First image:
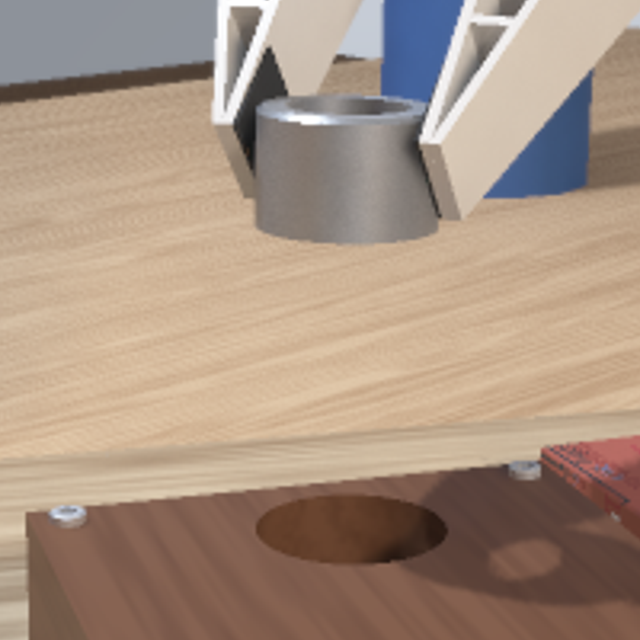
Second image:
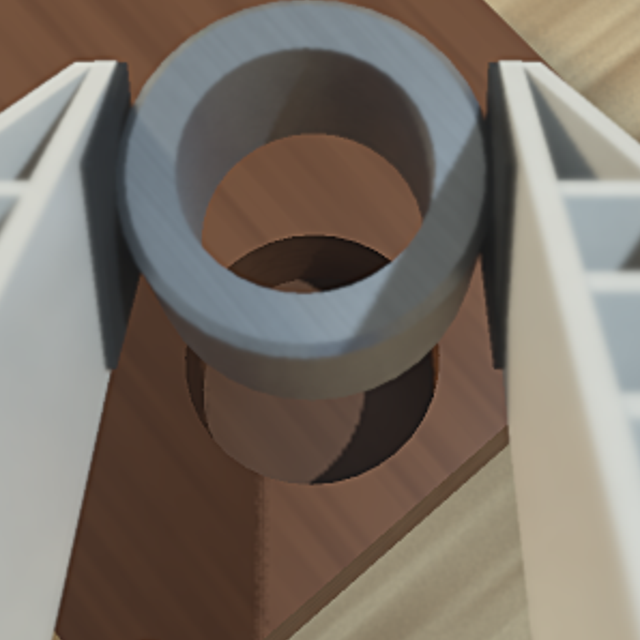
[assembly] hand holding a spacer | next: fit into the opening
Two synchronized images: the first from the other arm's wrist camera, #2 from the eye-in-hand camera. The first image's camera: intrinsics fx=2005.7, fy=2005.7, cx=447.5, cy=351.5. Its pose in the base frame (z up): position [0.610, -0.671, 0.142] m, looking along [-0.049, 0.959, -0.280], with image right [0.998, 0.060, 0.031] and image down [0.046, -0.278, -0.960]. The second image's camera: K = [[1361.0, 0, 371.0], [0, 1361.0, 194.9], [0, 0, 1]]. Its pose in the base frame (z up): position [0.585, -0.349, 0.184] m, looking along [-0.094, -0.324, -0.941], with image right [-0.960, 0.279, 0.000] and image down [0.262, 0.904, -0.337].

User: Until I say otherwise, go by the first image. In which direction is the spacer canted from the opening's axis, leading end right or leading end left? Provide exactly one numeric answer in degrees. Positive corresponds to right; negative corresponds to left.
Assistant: 0.1
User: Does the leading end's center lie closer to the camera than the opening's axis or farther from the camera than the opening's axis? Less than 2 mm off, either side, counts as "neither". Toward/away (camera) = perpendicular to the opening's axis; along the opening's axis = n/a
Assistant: neither
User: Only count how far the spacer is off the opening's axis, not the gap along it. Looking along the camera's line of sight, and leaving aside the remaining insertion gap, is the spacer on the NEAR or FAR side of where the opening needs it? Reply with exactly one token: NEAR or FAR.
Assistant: FAR
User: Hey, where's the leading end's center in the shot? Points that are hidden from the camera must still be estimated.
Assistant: (347, 225)
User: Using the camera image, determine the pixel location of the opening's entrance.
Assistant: (351, 528)
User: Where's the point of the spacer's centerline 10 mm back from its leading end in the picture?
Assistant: (348, 158)
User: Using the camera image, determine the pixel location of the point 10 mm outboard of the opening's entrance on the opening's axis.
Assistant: (352, 466)
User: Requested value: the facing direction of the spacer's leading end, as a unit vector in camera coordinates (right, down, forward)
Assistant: [-0.03, 0.97, 0.25]
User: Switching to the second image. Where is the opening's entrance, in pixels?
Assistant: (312, 355)
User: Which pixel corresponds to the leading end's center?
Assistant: (312, 237)
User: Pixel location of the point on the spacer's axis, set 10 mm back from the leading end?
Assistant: (309, 200)
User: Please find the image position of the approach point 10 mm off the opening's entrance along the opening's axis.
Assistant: (308, 335)
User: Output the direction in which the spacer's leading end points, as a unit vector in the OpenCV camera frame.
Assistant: [-0.01, 0.31, 0.95]
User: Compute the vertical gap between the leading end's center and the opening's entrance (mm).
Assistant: 46.9
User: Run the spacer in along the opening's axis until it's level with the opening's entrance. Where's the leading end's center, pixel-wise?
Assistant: (329, 363)
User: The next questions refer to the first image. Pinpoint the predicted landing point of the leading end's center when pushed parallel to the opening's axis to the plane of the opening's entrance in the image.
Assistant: (341, 524)
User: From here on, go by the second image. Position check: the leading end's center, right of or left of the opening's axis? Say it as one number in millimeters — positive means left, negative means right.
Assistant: -2.0
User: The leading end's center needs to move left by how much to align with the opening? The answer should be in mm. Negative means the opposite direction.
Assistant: 2.0
